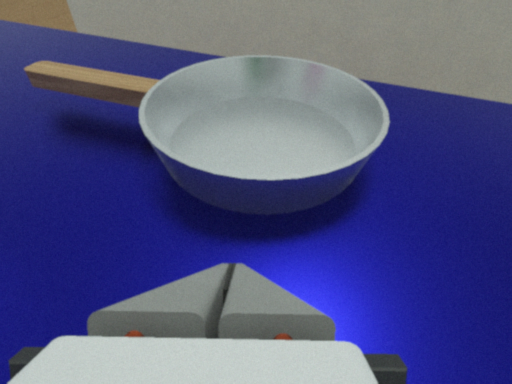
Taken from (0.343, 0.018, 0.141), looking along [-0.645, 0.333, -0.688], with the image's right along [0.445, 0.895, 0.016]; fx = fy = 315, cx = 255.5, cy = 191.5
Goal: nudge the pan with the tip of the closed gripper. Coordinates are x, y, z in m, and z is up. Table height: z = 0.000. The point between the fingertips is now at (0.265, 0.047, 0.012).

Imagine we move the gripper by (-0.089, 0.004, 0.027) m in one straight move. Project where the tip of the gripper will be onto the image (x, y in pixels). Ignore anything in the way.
(178, 125)

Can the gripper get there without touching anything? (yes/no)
no

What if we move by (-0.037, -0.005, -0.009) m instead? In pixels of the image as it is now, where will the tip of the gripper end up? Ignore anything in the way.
(199, 231)
